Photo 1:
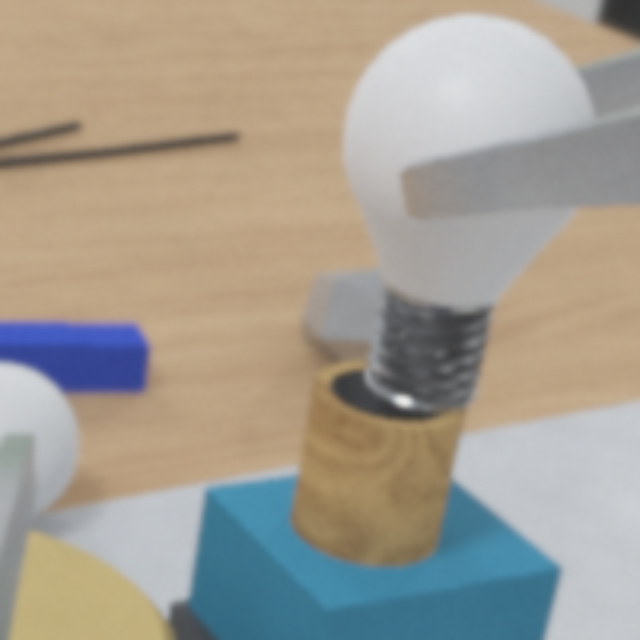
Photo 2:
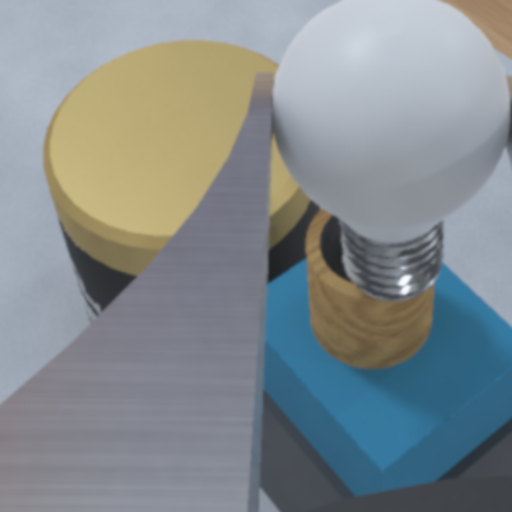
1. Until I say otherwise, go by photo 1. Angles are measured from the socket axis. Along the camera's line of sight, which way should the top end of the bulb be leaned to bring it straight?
Away from the camera
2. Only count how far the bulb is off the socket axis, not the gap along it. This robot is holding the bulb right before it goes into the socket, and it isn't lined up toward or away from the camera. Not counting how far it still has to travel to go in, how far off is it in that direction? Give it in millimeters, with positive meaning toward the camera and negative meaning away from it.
-3.4 mm
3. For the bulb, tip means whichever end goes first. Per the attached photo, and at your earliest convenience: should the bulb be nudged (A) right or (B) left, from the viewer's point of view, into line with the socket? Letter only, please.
B
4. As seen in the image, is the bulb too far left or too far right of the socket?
Too far right
